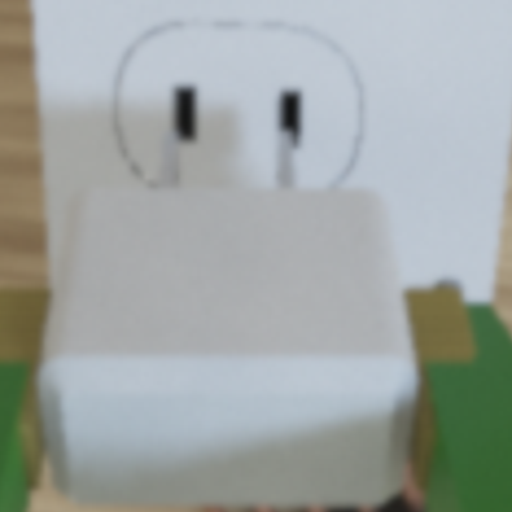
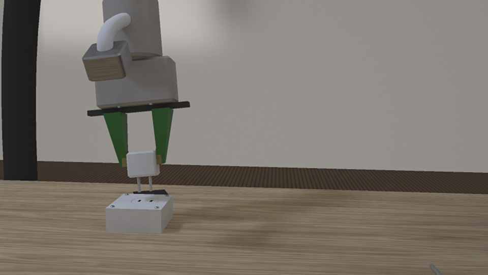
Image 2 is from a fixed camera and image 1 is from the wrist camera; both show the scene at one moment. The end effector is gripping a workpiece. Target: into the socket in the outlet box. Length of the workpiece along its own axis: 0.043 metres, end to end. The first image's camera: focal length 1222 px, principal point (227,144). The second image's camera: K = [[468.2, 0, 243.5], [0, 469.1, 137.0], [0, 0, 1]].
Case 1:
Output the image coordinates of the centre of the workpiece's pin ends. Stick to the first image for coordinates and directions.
(227,152)

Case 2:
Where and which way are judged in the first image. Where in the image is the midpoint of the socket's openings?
(237,116)

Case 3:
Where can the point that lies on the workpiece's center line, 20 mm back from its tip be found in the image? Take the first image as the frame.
(227,270)

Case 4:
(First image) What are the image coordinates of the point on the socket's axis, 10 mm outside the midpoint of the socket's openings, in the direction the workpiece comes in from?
(228,152)

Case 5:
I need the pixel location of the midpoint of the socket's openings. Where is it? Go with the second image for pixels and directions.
(145,200)

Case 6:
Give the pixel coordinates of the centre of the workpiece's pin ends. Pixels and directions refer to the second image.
(145,191)

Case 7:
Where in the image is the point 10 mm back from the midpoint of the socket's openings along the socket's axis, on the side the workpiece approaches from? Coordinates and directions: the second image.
(145,191)

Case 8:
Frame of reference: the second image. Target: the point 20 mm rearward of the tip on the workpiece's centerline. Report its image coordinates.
(143,173)

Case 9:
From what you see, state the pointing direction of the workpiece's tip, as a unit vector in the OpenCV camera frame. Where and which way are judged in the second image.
[0.09, 1.00, -0.05]

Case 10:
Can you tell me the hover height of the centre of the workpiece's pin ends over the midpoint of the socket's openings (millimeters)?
10

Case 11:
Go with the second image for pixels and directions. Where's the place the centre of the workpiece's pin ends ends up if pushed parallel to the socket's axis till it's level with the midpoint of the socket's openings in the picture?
(145,200)

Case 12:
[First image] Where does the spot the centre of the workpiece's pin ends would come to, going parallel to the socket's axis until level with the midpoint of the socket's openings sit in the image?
(236,115)

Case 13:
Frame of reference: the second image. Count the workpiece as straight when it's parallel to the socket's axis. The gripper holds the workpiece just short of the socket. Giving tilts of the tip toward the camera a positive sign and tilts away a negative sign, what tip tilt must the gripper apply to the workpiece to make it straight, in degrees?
-11°

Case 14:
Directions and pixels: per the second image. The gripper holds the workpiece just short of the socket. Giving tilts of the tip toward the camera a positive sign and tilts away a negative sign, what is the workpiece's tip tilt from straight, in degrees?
+11°

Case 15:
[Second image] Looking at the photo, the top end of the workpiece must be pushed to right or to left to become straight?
right

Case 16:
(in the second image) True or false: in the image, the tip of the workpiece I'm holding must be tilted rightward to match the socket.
False

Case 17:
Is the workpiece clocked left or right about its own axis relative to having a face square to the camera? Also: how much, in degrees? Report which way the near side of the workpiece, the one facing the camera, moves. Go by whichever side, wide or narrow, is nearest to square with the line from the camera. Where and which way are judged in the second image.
Hard to tell from this view: somewhere between 24 degrees left and 11 degrees right. I'd look again from closer, or from another side.

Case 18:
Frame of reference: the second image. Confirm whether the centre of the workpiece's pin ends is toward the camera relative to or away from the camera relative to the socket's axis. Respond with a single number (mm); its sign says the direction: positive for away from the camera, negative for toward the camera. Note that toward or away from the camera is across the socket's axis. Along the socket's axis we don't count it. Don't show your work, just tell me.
0
